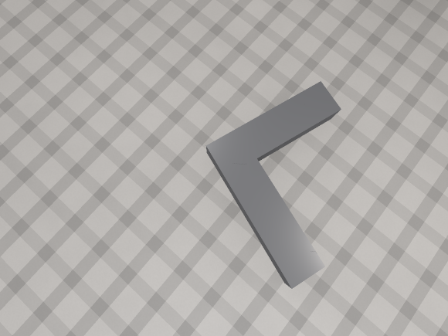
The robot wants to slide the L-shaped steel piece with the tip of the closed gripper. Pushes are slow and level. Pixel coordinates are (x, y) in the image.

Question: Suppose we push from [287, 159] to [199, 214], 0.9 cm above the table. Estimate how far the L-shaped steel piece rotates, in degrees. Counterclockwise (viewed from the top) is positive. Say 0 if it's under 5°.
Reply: 0
